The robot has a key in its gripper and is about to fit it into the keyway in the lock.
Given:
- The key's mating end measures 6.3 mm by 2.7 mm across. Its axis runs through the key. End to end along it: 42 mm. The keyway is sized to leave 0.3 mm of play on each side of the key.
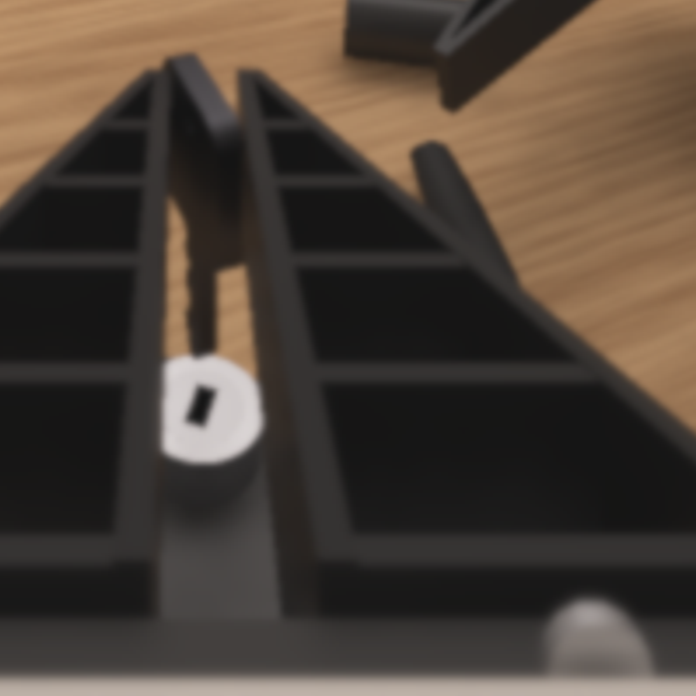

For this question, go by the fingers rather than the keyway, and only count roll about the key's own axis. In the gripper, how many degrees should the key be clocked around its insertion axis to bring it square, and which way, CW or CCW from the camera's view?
19° CW

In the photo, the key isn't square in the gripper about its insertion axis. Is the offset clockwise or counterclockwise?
Counterclockwise

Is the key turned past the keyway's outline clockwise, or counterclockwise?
counterclockwise

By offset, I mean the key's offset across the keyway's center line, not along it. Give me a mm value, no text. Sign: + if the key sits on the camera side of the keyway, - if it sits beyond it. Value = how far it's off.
1

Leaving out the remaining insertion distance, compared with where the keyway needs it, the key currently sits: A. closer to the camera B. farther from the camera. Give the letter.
A
